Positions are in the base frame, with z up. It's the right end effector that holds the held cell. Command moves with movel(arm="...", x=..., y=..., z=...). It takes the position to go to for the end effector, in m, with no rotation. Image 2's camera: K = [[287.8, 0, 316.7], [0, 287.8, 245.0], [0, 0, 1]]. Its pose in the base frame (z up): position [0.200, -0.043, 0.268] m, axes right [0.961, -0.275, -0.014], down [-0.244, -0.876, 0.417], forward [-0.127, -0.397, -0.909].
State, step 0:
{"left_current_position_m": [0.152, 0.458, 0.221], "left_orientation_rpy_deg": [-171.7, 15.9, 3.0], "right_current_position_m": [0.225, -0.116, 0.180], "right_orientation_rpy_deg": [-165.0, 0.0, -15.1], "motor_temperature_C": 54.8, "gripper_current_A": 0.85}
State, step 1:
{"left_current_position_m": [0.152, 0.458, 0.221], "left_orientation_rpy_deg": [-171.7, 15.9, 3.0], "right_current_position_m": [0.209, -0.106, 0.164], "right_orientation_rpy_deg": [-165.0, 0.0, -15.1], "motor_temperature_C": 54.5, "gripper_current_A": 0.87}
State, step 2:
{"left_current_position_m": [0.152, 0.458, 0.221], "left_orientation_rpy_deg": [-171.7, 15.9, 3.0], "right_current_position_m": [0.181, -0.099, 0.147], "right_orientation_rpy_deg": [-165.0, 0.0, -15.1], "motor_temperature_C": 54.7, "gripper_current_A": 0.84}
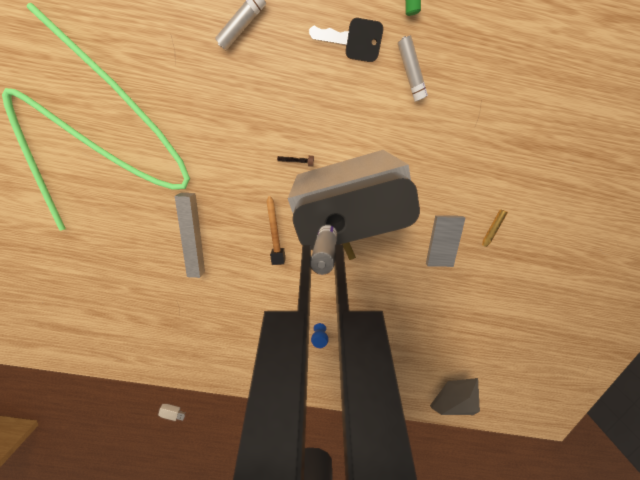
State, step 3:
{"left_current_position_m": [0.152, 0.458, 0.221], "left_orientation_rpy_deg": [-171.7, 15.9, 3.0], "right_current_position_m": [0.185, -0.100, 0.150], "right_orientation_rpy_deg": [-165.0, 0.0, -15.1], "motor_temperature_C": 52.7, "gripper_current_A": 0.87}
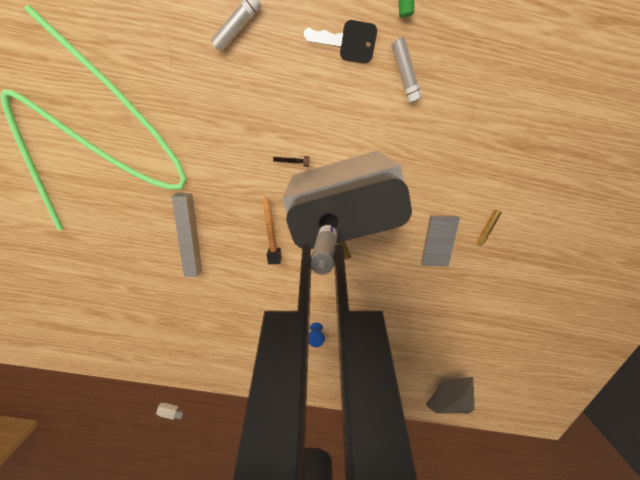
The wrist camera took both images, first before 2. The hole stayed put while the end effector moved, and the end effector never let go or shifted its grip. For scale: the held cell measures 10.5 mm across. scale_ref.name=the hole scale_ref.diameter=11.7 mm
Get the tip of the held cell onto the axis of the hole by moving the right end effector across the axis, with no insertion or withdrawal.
movel(arm="right", x=0.186, y=-0.100, z=0.150)
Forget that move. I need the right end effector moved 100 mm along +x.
movel(arm="right", x=0.285, y=-0.100, z=0.150)
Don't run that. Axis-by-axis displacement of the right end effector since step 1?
[-0.024, 0.006, -0.014]
